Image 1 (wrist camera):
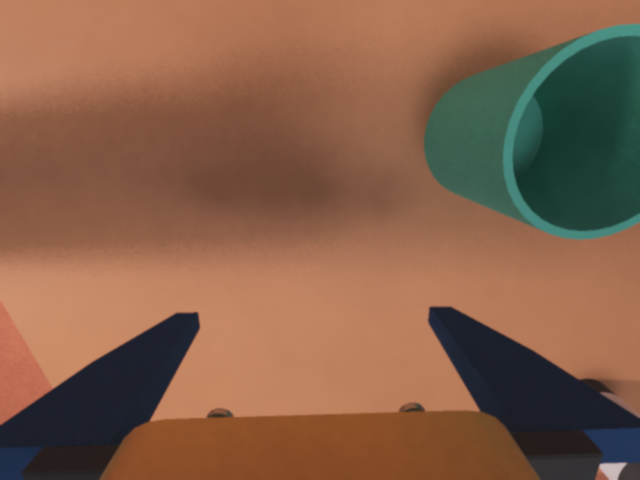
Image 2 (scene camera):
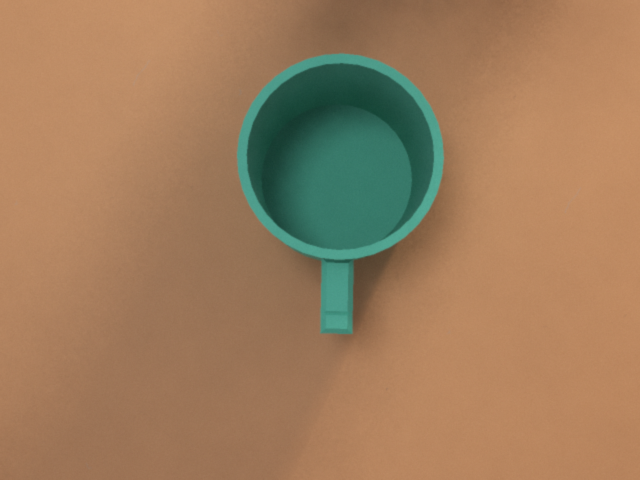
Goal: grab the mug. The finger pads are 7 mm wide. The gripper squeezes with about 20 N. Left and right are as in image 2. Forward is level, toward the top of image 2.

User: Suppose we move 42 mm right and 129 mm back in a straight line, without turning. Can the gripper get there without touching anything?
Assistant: Yes
